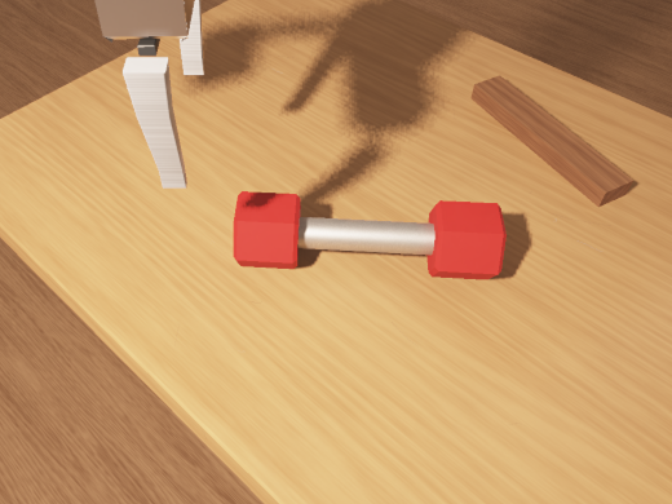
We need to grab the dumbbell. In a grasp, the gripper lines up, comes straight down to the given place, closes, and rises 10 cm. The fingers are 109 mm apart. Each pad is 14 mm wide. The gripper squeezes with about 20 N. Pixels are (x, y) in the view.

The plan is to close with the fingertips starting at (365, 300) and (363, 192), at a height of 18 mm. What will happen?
It's held firmly, and lifts cleanly.
